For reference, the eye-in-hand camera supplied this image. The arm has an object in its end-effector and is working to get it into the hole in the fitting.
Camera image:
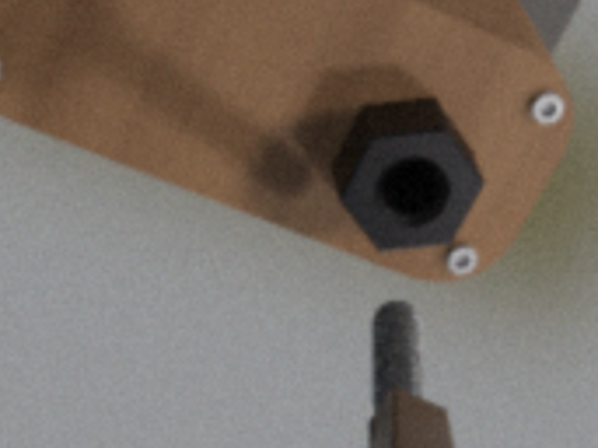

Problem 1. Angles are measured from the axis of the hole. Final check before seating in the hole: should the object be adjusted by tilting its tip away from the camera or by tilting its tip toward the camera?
It should be adjusted by tilting its tip 4° toward the camera.
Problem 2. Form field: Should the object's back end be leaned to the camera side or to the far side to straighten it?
The back end should be leaned 4° to the far side.
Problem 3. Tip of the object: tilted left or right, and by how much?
Right by 5°
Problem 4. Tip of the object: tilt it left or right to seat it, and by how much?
Left by 5°
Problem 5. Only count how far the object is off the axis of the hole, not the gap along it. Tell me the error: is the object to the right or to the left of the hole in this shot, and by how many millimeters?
To the left, 6.1 millimeters
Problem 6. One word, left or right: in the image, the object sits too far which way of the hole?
left
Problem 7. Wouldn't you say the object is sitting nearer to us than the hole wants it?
No
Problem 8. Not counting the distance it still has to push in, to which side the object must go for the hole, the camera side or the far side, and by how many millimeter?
To the camera side, 10.7 mm.
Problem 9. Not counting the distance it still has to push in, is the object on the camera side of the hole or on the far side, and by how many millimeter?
On the far side, 10.7 mm.
